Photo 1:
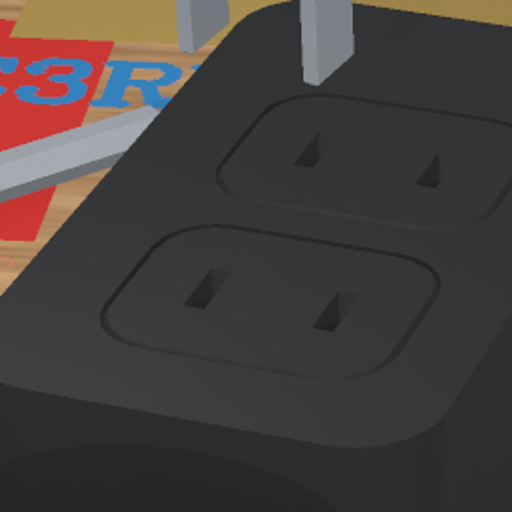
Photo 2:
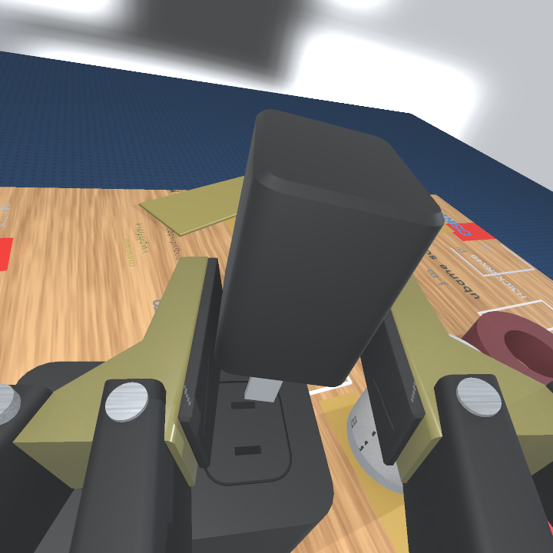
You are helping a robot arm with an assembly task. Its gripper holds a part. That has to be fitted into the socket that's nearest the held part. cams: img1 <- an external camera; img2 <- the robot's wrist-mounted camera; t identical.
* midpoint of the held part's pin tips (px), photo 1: (266, 55)
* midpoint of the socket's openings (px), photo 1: (271, 299)
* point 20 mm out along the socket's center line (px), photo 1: (262, 107)
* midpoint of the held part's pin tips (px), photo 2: (259, 373)
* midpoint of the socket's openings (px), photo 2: (245, 426)
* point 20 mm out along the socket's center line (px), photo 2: (259, 385)
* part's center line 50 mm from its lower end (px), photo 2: (335, 164)
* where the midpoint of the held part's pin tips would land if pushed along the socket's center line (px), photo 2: (241, 426)
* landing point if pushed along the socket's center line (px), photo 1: (277, 294)
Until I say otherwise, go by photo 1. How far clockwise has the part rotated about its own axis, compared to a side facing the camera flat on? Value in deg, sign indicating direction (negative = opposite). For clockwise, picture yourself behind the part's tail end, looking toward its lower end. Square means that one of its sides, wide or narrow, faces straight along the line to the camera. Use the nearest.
31.6
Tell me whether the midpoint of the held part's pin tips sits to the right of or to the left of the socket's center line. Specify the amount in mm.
right, 1 mm
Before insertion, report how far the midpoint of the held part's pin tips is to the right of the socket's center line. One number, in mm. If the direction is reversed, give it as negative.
1
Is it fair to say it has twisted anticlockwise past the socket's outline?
No
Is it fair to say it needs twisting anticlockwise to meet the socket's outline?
Yes
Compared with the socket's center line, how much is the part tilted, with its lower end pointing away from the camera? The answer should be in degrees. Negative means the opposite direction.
1.3
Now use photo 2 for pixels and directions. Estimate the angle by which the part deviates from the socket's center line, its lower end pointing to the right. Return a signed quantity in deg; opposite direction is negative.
-1.0
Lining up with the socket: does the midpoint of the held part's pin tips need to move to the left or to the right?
right
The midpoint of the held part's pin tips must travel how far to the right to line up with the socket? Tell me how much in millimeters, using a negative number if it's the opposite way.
1
